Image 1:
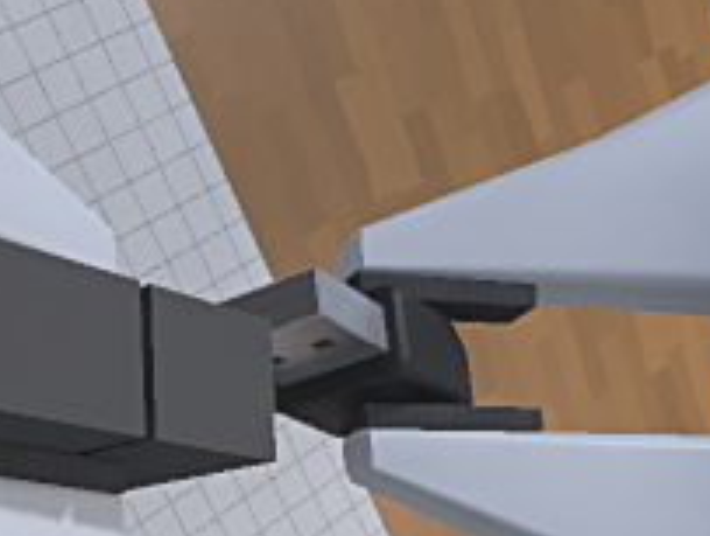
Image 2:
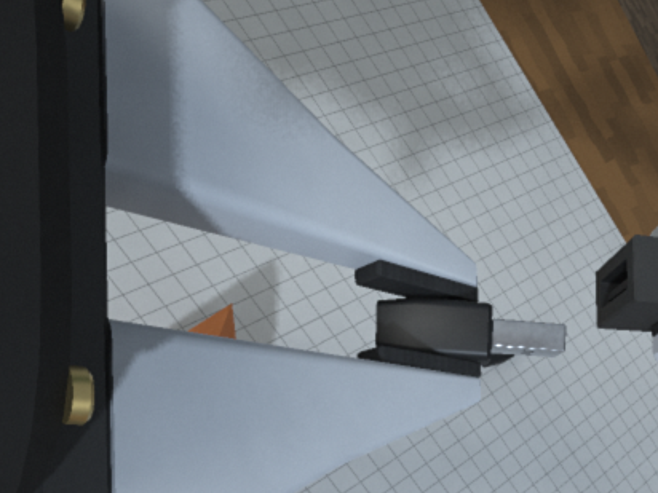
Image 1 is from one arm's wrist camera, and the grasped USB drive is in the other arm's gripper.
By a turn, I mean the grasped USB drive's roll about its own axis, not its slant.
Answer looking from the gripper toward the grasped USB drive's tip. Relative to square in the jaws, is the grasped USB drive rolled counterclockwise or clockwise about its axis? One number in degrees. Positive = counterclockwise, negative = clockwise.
-7
